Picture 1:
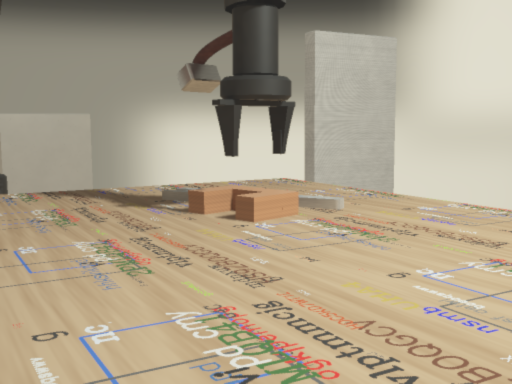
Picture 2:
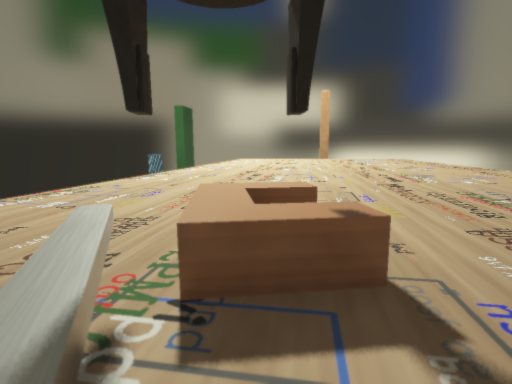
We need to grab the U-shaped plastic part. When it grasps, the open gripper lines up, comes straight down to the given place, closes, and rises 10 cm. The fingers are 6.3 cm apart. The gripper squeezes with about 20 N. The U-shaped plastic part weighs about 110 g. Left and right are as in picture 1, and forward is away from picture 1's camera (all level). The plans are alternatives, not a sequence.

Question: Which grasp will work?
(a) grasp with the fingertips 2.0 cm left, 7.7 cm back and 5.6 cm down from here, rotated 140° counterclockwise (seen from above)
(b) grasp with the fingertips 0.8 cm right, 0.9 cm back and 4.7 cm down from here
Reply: (b)

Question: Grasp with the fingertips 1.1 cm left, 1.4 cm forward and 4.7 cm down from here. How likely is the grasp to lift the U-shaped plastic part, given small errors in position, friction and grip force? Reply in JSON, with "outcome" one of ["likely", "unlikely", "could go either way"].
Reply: {"outcome": "unlikely"}

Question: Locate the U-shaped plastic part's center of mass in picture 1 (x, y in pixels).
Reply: (246, 201)

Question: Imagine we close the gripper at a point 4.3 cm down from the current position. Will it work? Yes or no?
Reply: Yes

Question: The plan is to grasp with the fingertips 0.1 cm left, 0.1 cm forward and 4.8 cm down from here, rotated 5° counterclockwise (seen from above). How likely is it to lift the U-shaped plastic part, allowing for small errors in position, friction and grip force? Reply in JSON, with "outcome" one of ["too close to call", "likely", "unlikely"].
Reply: {"outcome": "likely"}

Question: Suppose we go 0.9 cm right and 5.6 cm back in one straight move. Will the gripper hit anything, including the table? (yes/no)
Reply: no
